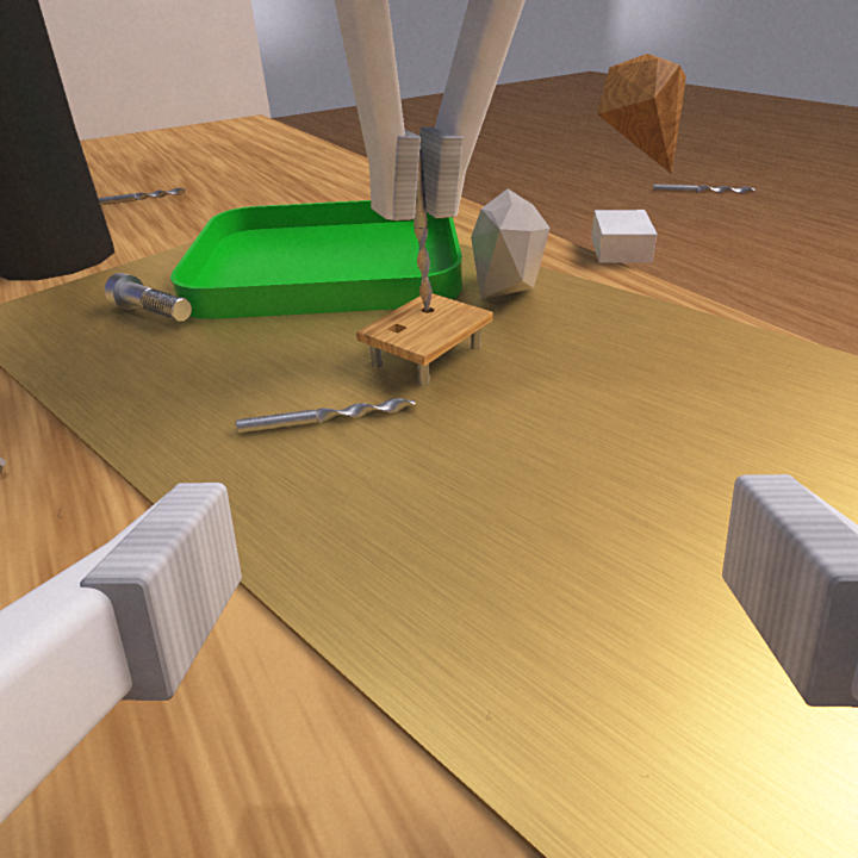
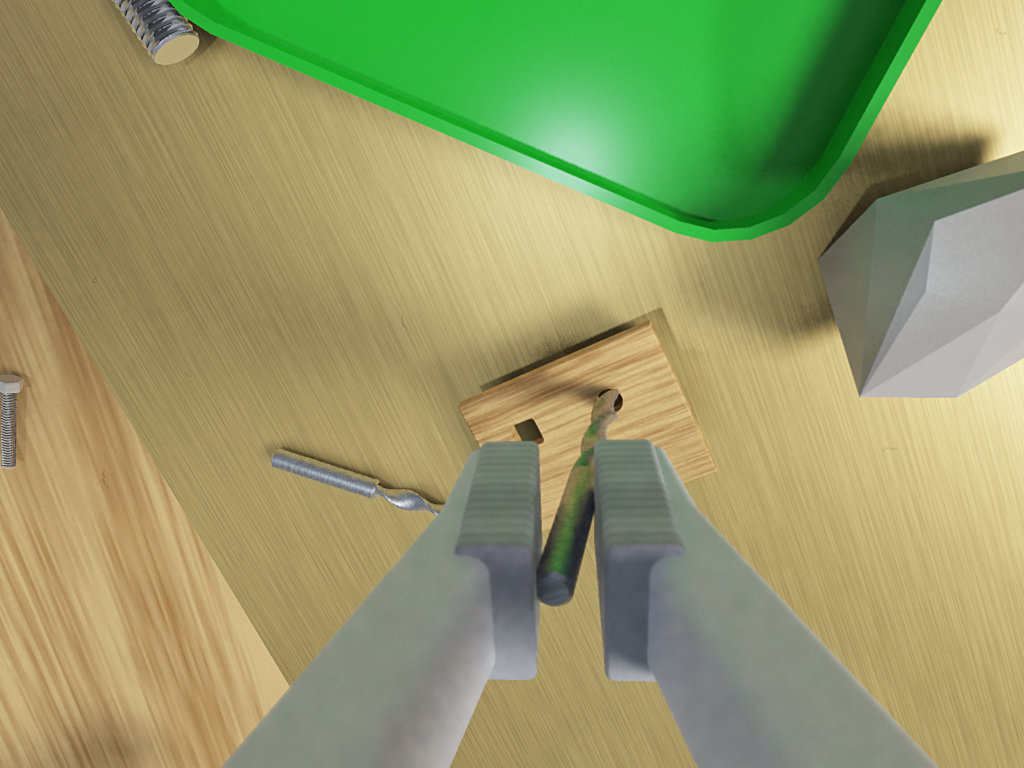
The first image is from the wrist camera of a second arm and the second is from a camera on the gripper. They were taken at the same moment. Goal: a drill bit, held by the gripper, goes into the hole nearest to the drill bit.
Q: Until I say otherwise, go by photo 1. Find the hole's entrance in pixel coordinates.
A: (427, 310)
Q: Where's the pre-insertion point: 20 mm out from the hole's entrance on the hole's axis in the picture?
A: (426, 268)
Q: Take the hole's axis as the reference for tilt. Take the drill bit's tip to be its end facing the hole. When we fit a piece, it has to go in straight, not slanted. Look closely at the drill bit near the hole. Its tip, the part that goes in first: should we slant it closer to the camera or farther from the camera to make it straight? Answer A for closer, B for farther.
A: A
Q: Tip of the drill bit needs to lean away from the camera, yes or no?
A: No
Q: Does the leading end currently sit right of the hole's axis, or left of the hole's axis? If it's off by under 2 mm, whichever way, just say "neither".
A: neither
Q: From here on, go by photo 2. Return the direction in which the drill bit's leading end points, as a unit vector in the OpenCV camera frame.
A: [0.23, -0.35, 0.91]
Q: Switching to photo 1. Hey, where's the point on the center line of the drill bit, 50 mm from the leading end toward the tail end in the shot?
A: (418, 200)
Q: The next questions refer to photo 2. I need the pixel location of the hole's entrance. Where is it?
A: (609, 401)
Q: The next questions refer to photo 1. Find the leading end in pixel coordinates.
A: (426, 308)
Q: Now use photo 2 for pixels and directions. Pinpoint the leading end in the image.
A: (609, 398)
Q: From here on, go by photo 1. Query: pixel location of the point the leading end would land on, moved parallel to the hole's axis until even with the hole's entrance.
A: (427, 309)
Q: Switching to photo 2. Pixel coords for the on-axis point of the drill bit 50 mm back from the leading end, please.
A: (575, 511)
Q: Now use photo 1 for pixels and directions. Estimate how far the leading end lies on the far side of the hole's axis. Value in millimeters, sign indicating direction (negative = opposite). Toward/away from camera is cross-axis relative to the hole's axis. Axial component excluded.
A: 1
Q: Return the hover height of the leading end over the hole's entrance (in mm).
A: 0 mm
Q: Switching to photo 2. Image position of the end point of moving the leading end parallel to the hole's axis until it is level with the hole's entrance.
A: (609, 397)
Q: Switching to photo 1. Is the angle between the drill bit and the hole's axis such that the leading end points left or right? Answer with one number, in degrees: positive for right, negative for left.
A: 2
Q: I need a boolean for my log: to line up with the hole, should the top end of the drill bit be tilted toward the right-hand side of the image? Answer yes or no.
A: yes
